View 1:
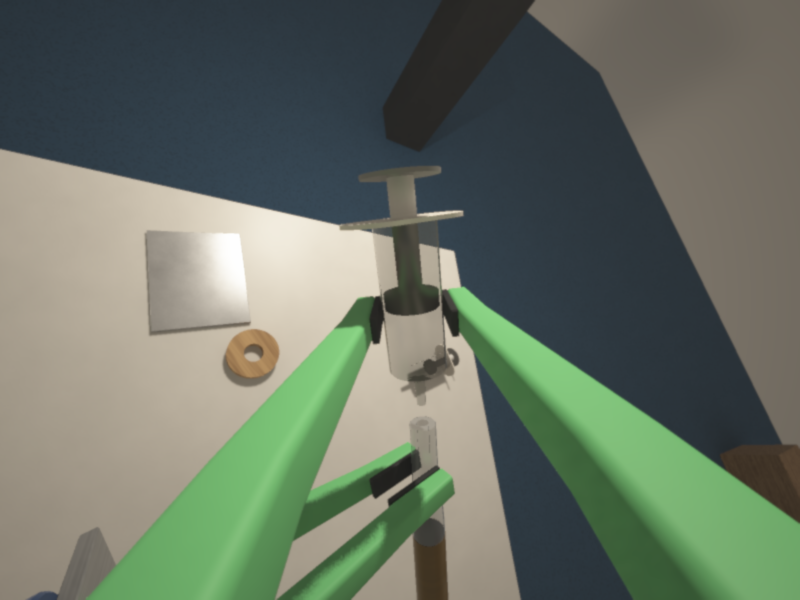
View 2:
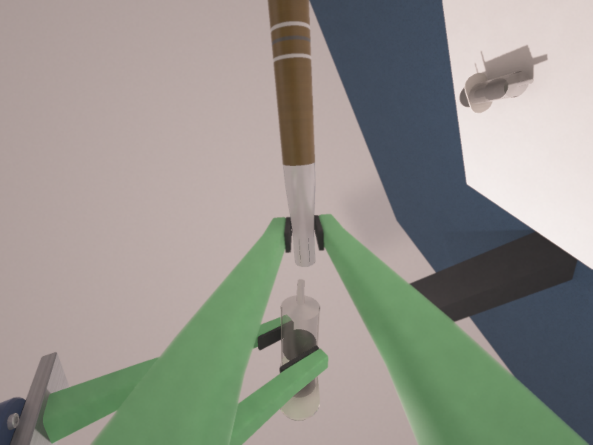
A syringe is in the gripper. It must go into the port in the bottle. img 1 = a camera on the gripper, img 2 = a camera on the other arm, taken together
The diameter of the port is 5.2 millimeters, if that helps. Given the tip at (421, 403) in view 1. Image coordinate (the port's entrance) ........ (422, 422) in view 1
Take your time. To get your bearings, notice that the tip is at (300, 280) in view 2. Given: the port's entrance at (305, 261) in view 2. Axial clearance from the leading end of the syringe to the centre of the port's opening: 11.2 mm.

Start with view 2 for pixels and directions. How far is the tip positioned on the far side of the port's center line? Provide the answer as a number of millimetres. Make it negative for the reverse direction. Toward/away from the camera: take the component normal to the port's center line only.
-2.3

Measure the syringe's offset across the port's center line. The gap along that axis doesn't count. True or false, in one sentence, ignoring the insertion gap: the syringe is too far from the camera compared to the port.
False, it is not too far from the camera.

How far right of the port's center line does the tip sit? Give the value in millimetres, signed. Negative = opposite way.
-3.2

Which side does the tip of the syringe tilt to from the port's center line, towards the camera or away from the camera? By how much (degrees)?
away, 6°

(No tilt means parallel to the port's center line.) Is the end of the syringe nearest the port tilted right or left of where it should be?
right
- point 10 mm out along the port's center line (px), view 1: (421, 401)
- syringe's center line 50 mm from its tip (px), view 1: (410, 288)
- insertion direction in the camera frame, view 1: [0.06, 0.99, 0.16]
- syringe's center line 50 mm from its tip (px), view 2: (299, 350)
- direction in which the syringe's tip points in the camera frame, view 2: [0.01, -0.95, -0.30]
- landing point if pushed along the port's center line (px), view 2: (299, 264)
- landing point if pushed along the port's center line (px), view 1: (422, 427)
